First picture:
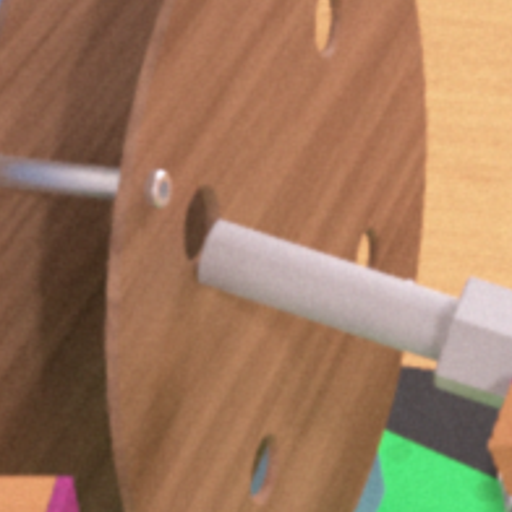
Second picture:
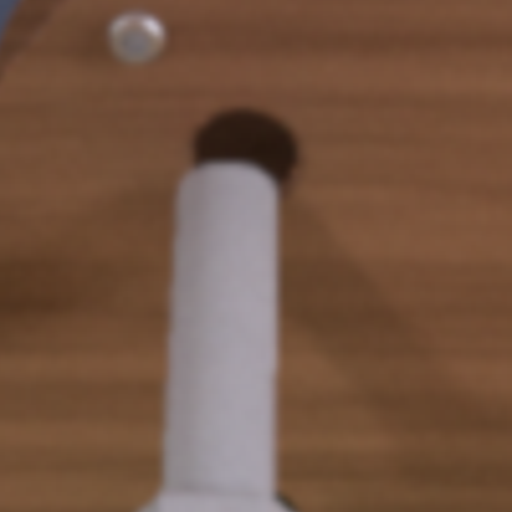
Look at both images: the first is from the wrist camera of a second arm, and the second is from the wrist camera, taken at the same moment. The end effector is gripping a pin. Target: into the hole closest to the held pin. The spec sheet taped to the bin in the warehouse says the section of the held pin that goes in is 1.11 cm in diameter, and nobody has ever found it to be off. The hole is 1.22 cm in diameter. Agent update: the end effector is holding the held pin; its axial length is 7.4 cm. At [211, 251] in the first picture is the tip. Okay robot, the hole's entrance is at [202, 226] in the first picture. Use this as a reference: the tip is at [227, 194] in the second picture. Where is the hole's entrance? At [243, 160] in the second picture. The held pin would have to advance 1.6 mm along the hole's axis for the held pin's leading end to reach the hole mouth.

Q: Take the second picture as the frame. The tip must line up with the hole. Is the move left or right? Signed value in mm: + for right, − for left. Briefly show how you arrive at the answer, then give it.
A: Tip at [227, 194], hole at [243, 160]
Gap along the axis ≈ 1.6 mm
Pushed straight in, it lands at [227, 186]
Its miss has a component of 14.8 px left
Scale that way ≈ 8.85 px/mm
Offset = 14.8 / 8.85 = 1.7 mm
=> 1.7

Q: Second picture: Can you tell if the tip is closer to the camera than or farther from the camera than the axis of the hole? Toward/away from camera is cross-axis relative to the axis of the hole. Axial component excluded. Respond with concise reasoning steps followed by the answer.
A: The second picture: tip at [227, 194], hole at [243, 160]
The first picture: tip at [211, 251], hole at [202, 226]
Let g be the gap along the axis, d the offset away from the second picture's camera, and s the offset to the right in the second picture
s ≈ -1.7 mm
In the second picture it looks 4.0 mm out along the axis: 0.55 g + 0.83 d + 0.01 s = 4.0
In the first picture it looks 1.9 mm out along the axis: 0.91 g + 0.26 d + 0.33 s = 1.9
Solving: g = 1.6 mm, d = 3.8 mm
=> Farther

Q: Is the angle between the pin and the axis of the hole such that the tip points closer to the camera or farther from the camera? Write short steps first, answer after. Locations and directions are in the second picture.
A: If it were straight, the pin would be seen about 35° from end-on
It's seen about 50° from end-on
Its tail end leans 50 - 35 = 15° farther from the camera, so its tip points closer to the camera
=> Closer
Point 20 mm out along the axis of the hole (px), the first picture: [314, 240]
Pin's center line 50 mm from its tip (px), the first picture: [495, 346]
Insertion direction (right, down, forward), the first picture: [-0.95, -0.14, 0.27]
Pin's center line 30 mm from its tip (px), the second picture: [220, 422]
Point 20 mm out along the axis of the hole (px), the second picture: [238, 269]
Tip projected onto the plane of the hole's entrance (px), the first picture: [202, 250]

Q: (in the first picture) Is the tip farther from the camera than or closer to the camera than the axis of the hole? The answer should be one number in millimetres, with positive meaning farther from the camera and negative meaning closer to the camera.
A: 1.0

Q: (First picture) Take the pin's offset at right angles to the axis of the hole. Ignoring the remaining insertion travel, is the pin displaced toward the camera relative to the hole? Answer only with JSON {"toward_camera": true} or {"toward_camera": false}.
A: {"toward_camera": false}
